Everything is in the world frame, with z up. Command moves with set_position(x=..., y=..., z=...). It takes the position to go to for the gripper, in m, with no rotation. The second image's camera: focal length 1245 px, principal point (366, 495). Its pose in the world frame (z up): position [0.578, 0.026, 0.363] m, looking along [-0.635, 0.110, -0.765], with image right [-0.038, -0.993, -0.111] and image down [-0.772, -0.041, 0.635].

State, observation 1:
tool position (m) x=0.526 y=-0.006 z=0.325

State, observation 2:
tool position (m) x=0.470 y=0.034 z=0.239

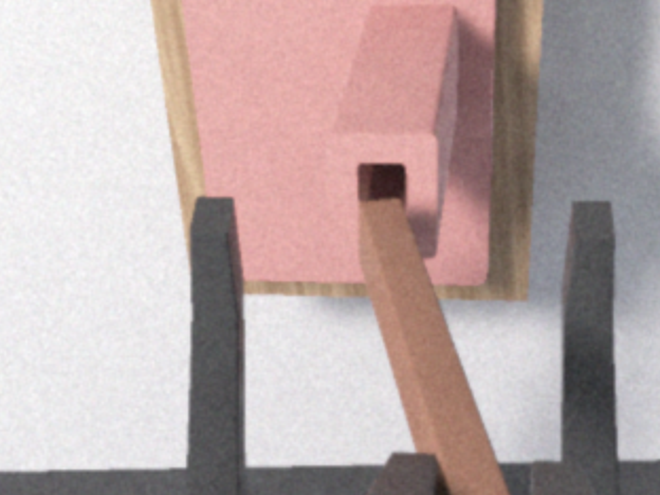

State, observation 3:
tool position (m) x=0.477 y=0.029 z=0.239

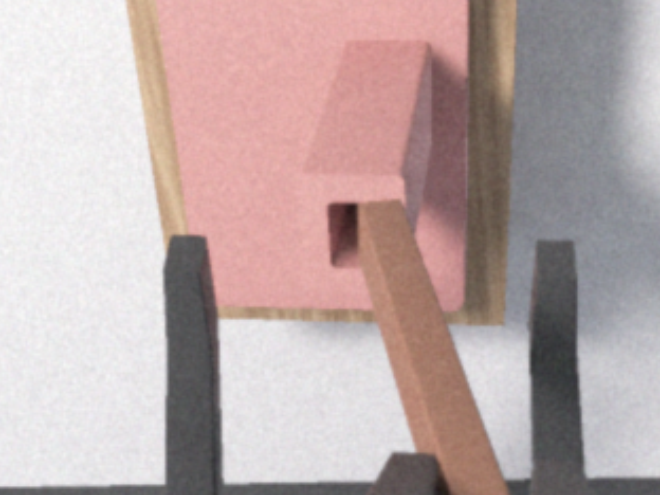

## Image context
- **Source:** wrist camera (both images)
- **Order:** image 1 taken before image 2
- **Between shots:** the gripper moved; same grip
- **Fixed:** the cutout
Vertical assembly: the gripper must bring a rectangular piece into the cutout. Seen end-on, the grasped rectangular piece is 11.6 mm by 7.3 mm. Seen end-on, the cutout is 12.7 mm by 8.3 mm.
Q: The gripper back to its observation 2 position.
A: set_position(x=0.470, y=0.034, z=0.239)
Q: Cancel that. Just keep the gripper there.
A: set_position(x=0.477, y=0.029, z=0.239)
